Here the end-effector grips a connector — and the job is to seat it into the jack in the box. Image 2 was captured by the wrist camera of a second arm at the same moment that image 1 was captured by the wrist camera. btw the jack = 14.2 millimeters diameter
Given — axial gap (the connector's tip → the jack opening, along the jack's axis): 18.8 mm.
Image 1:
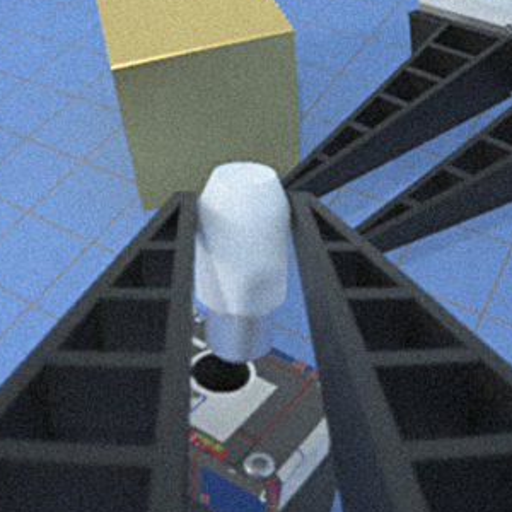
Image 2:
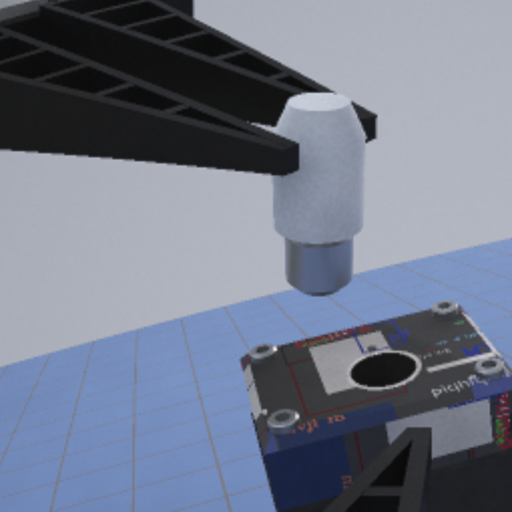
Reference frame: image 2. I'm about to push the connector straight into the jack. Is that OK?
Not yet. Tilt the connector's rear end 8° to the left and 6° further from the camera, pivoting on its tip. Move the connector 10.3 mm to the right and 6.5 mm nearer to the camera. Then slide it straight in.
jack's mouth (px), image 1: [221, 372]
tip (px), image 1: [239, 349]
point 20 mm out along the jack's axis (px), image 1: [225, 308]
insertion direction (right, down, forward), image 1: [-0.05, 0.87, 0.48]
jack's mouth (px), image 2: [383, 369]
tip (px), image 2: [319, 284]
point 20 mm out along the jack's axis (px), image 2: [370, 283]
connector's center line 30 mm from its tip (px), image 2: [318, 148]
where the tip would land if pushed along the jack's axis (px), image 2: [333, 363]
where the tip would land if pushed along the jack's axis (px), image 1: [233, 409]
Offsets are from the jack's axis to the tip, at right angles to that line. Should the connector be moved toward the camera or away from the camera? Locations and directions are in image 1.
away from the camera
